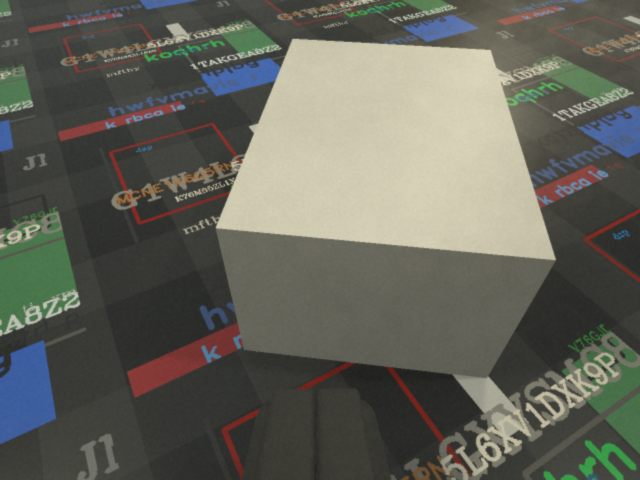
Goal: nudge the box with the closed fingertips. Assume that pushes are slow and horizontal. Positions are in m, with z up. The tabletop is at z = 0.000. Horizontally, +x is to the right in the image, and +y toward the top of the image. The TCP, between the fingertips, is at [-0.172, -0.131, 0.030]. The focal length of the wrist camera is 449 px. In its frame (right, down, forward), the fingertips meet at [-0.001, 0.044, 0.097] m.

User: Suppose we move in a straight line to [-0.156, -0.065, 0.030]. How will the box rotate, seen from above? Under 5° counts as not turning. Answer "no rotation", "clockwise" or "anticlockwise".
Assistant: no rotation

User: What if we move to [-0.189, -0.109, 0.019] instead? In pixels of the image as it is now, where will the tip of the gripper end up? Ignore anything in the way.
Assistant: [252, 374]

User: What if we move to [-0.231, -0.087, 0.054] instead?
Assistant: [74, 222]

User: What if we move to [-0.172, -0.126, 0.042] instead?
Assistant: [315, 397]

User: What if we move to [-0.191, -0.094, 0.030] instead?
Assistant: [245, 304]
